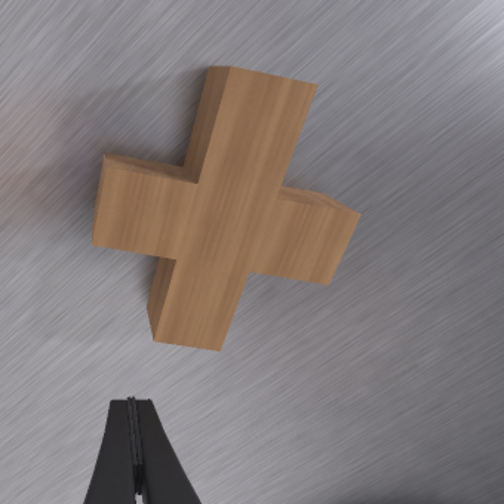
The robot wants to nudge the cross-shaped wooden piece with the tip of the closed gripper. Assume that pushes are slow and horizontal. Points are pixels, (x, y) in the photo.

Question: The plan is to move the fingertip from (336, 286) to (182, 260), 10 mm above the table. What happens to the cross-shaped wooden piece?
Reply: It slides, and turns clockwise by about 20° (seen from above).
